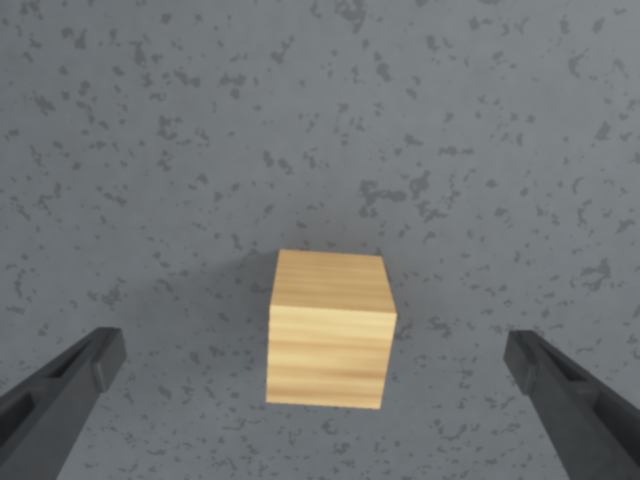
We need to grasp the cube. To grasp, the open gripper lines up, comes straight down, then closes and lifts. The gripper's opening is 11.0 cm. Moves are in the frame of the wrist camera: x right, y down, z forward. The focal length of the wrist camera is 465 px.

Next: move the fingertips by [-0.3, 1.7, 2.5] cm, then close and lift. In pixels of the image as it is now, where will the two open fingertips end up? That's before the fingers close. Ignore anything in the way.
[146, 376] and [468, 378]

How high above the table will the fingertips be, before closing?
2.1 cm

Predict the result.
It slips out as the fingers close.
